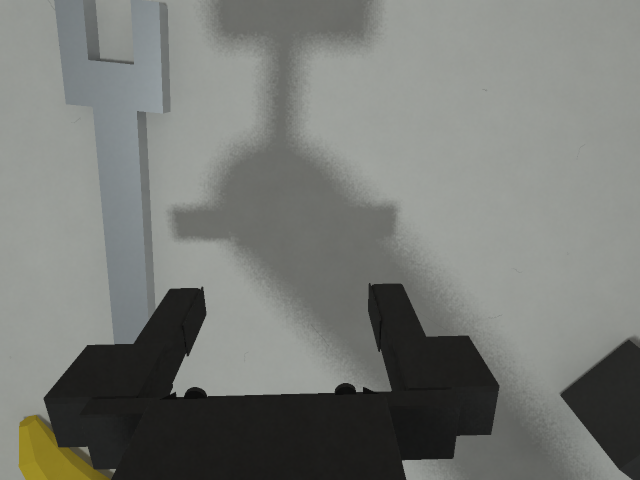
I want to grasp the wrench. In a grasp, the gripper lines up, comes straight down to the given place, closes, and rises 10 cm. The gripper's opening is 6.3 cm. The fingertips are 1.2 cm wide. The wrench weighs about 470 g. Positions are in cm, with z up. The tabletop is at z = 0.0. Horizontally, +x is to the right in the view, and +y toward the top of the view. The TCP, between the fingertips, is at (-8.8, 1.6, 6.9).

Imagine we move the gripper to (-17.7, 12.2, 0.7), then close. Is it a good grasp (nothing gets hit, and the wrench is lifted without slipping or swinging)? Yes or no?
No

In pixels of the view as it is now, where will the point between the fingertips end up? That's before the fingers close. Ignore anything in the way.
(79, 12)

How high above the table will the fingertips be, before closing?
0.7 cm

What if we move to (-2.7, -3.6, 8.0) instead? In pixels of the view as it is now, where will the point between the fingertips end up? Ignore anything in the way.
(438, 422)

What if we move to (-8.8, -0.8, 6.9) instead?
(290, 350)

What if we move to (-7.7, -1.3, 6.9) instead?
(315, 360)

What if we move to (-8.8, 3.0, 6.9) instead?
(285, 264)
